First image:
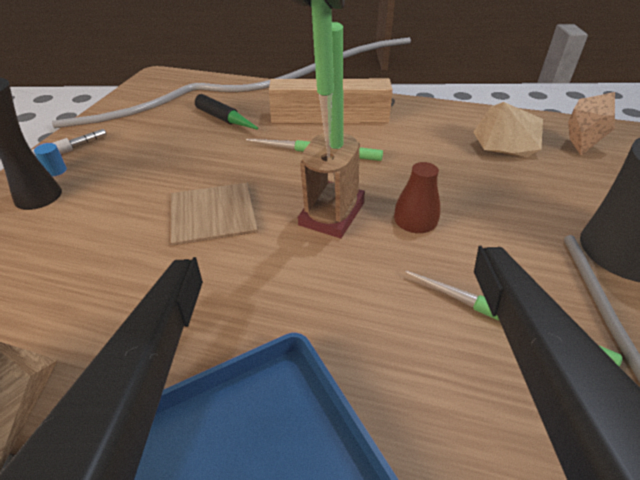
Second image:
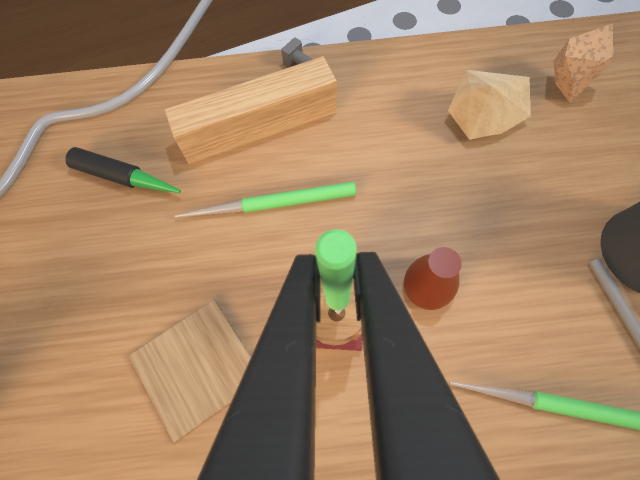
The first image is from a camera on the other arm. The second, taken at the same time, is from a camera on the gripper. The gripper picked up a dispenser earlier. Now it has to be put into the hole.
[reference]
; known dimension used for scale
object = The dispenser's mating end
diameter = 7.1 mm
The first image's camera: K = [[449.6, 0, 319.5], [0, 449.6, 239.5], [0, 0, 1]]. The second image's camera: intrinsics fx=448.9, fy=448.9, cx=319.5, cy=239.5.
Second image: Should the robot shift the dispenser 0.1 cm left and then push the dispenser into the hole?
Yes. It's already straight, so go ahead.
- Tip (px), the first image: [328, 157]
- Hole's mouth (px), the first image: [327, 157]
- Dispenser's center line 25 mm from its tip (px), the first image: [326, 120]
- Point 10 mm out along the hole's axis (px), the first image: [327, 143]
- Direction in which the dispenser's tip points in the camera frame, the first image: [0.05, 0.67, 0.74]
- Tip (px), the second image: [338, 312]
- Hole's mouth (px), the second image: [336, 312]
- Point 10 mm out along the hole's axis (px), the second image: [336, 309]
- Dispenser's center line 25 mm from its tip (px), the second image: [337, 305]
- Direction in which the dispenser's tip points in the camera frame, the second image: [0.04, 0.28, 0.96]
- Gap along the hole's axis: 0.0 cm
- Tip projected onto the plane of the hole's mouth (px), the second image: [338, 312]
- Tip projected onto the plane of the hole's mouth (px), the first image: [328, 157]
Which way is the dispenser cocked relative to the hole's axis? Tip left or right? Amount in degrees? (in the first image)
1° right
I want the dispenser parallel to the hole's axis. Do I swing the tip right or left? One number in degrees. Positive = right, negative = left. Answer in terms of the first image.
-1
